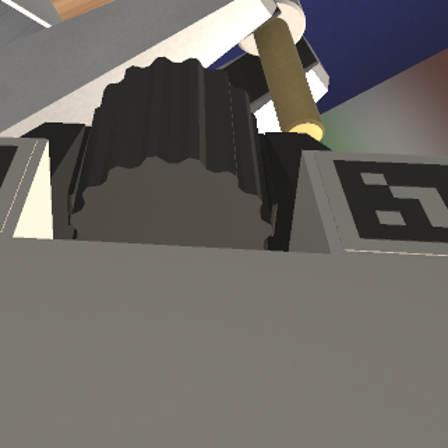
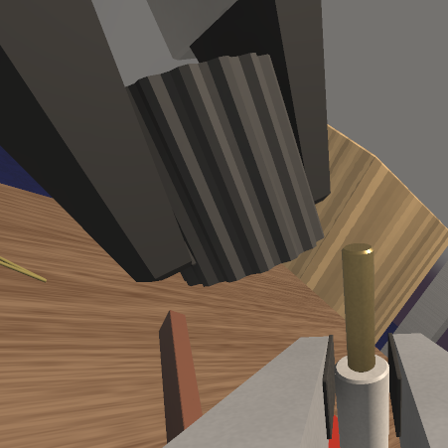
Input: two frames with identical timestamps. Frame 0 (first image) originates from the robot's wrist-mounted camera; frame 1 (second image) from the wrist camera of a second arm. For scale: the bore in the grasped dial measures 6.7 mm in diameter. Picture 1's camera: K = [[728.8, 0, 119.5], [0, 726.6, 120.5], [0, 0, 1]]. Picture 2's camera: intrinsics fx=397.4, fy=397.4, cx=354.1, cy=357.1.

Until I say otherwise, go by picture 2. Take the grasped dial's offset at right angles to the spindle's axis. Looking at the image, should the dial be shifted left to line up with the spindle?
No
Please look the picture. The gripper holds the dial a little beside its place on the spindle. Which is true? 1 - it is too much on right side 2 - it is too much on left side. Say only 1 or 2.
2
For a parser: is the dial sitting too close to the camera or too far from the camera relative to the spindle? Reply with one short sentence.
It is too close to the camera.
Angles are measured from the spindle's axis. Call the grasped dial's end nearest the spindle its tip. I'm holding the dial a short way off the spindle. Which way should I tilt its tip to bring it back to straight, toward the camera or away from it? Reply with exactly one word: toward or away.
away
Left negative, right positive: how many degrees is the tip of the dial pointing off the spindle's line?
13°
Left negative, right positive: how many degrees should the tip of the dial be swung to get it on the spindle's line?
-13°
